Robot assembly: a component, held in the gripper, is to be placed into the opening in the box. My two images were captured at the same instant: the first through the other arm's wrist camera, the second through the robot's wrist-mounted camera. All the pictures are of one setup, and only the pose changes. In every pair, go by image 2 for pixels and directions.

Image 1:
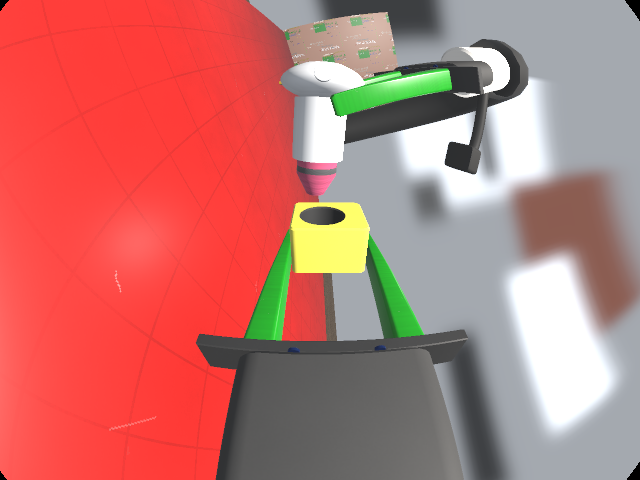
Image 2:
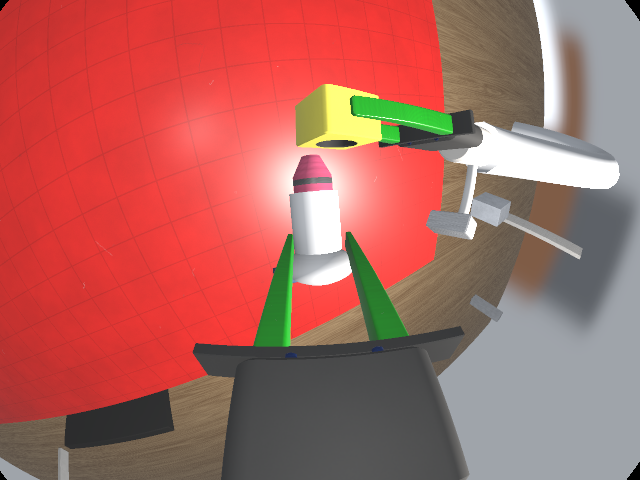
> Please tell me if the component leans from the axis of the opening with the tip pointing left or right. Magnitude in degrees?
left, 2.8°

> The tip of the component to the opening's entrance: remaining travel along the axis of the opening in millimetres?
9.5 mm

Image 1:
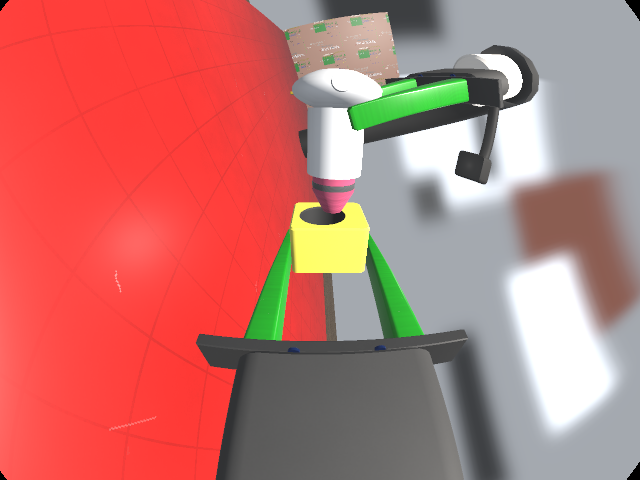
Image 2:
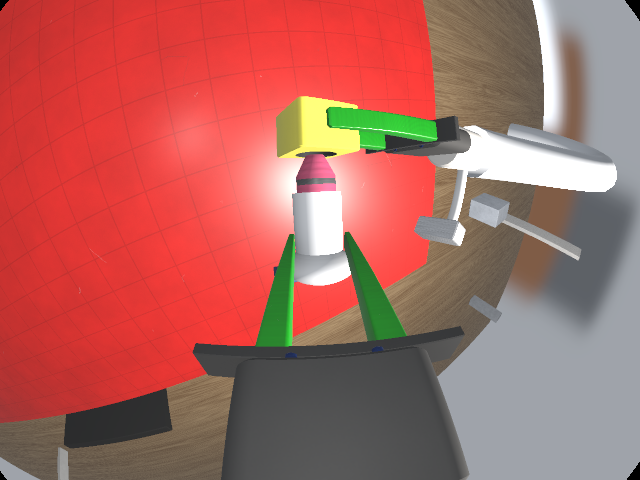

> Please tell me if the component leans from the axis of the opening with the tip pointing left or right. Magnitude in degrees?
left, 0.8°

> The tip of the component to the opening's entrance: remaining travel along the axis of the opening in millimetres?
2.0 mm
